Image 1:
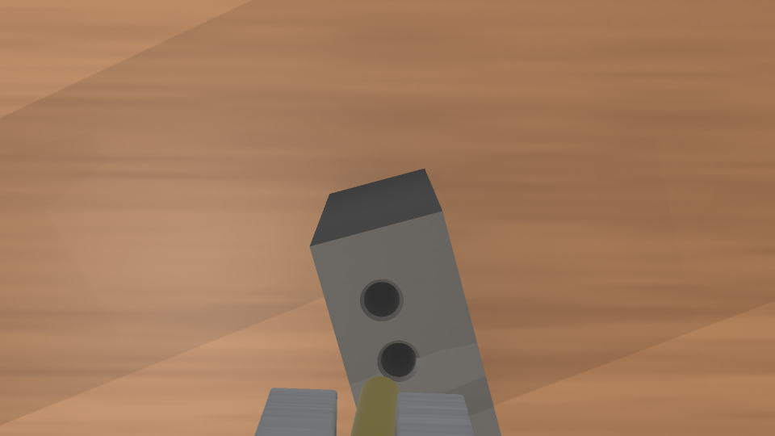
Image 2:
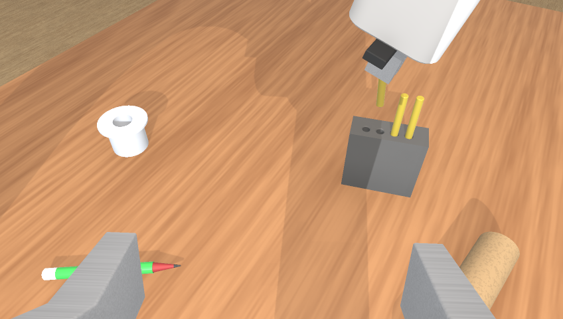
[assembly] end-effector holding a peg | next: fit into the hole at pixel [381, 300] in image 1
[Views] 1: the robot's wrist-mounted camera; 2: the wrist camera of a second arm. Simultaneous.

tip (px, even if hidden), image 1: x=380, y=394
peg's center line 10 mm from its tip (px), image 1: x=377, y=415
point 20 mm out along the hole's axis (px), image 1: x=382, y=334
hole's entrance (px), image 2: x=366, y=128
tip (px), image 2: x=379, y=105
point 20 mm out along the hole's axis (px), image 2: x=370, y=109
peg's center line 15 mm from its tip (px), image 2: x=381, y=89
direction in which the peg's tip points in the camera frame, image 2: [0.09, 0.70, 0.71]
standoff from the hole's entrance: 27.3 mm
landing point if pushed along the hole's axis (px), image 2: x=373, y=131
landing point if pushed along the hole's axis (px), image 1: x=380, y=338

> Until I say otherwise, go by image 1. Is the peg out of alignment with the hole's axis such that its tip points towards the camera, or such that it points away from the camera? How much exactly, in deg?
5 degrees away

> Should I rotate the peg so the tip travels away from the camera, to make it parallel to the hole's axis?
no

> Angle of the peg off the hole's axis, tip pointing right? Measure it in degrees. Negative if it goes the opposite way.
2

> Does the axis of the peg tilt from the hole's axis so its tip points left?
no

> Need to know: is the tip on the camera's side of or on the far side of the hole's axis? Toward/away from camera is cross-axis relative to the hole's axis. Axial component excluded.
far side

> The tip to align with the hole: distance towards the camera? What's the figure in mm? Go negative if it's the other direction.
6.8
